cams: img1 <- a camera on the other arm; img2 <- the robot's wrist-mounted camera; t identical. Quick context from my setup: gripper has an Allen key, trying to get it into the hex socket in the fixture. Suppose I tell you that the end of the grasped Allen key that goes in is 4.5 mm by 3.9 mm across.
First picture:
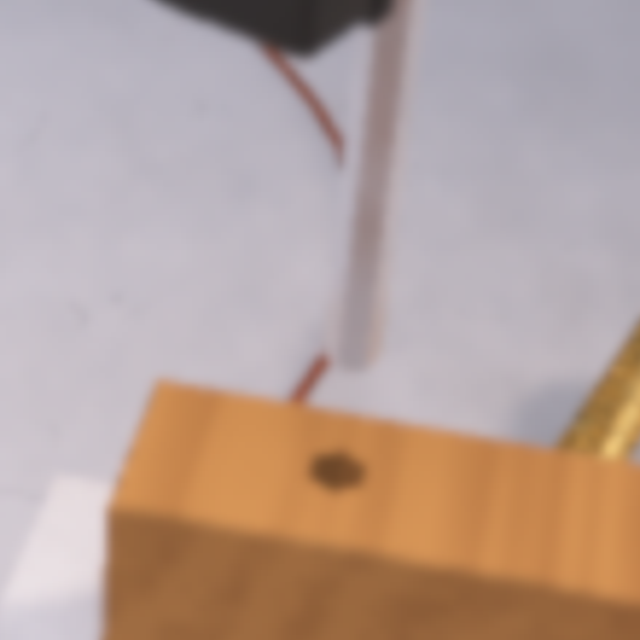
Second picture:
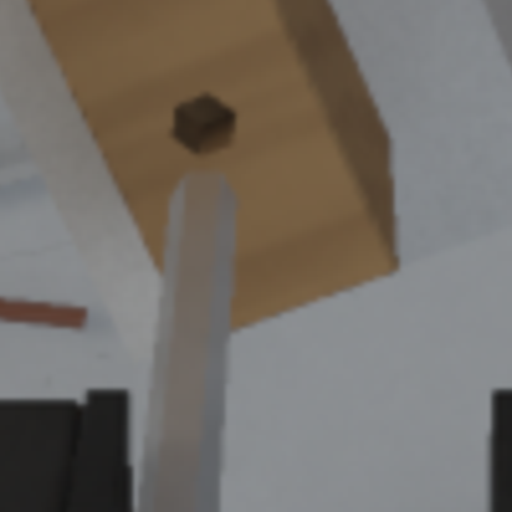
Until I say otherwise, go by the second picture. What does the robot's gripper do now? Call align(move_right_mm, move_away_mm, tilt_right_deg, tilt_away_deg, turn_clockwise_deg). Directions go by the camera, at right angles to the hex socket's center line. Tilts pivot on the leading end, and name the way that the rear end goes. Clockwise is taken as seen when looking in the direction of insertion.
align(-0.4, 0.4, 0, 0, -22)
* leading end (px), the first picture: [351, 357]
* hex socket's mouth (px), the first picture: [336, 471]
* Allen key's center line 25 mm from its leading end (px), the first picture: [385, 72]
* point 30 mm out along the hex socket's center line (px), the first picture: [374, 150]
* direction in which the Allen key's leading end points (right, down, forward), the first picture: [-0.09, 0.84, 0.54]
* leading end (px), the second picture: [204, 196]
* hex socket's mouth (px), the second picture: [204, 125]
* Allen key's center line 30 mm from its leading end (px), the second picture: [184, 435]
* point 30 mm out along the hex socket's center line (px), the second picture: [185, 337]
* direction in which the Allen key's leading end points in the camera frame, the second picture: [0.00, -0.33, 0.94]
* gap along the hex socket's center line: 11.8 mm
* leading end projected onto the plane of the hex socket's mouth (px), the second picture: [210, 121]
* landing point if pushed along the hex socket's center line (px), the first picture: [337, 475]
